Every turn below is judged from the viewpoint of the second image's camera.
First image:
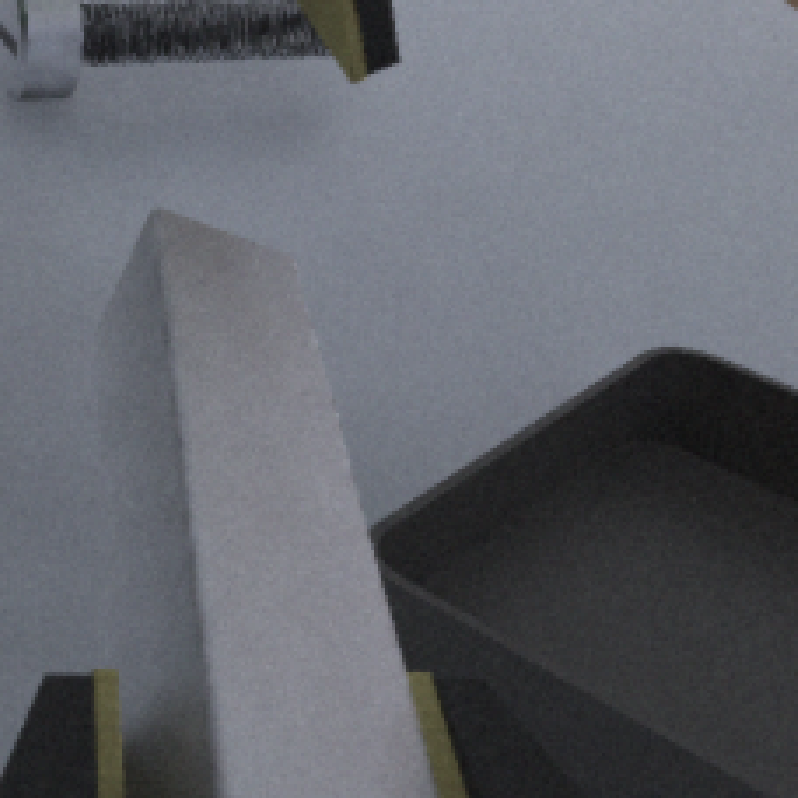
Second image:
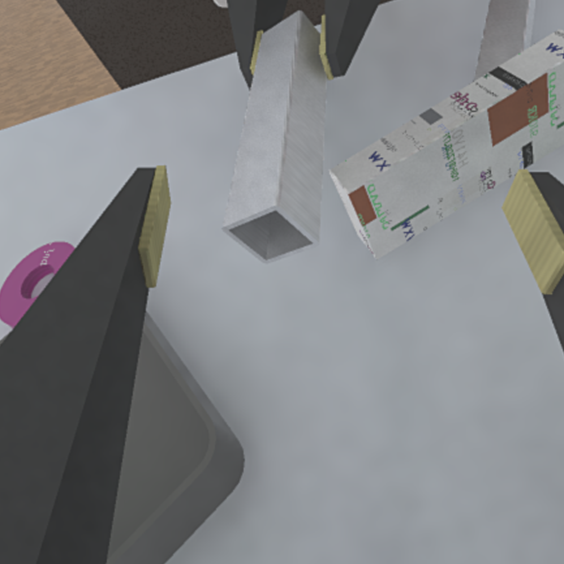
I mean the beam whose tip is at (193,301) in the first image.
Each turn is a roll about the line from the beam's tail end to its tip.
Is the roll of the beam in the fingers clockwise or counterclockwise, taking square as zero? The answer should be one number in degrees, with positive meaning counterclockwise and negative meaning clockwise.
+20

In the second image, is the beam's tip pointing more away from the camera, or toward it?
toward

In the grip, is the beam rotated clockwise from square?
no
